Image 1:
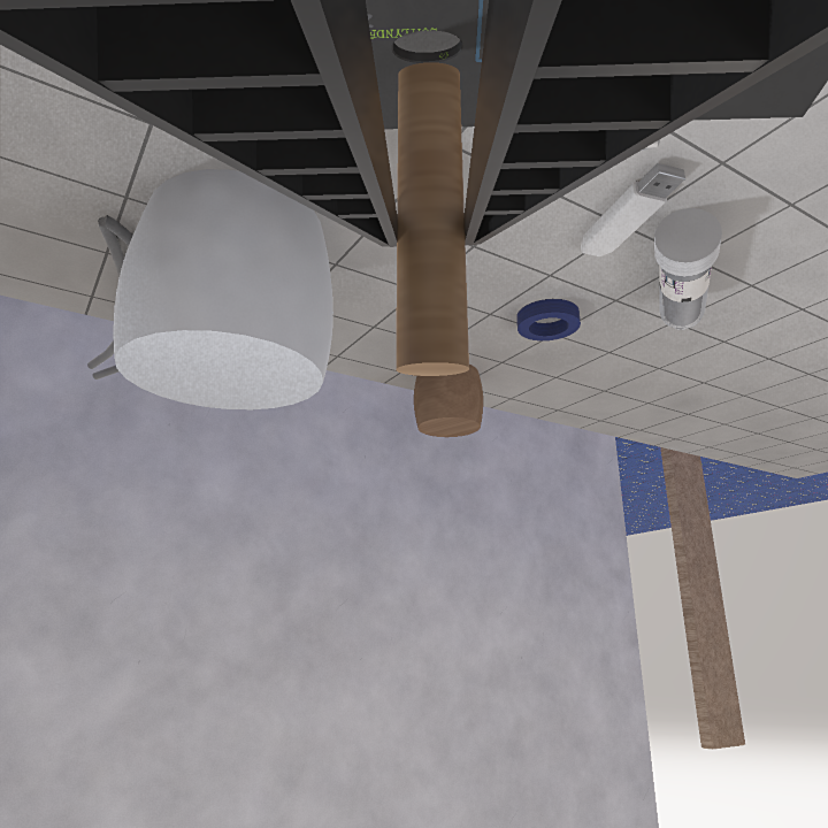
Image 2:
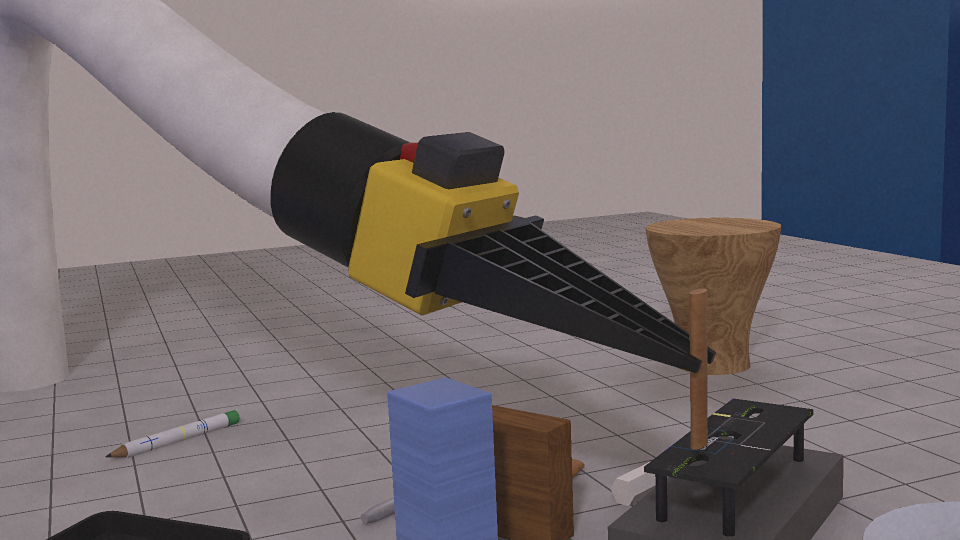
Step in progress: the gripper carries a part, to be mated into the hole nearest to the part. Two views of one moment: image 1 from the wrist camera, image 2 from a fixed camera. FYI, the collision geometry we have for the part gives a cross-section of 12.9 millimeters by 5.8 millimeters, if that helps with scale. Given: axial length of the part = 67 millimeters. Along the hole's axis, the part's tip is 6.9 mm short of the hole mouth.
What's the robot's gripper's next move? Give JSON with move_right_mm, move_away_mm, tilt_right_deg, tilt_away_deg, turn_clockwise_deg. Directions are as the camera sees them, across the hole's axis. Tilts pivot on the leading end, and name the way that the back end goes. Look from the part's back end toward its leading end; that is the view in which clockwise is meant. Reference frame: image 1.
{"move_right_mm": -0.3, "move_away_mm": -0.5, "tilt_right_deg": 0, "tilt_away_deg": 0, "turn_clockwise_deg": 0}
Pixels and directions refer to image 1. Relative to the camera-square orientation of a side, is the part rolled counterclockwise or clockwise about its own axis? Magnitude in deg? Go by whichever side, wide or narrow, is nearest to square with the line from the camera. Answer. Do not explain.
0°
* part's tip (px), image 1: (428, 74)
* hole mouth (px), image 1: (427, 47)
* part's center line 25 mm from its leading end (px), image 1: (430, 171)
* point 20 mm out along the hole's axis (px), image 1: (428, 121)
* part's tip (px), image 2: (699, 444)
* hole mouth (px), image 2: (697, 460)
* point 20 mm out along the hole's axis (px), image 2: (697, 415)
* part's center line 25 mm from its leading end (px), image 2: (698, 388)
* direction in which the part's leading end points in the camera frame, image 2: [0.05, 0.98, 0.18]
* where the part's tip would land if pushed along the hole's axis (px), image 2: (699, 460)
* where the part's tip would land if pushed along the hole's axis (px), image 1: (428, 49)
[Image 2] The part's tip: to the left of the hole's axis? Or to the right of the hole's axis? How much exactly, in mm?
0.6 mm right
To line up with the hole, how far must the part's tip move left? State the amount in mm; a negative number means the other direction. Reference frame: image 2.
0.6
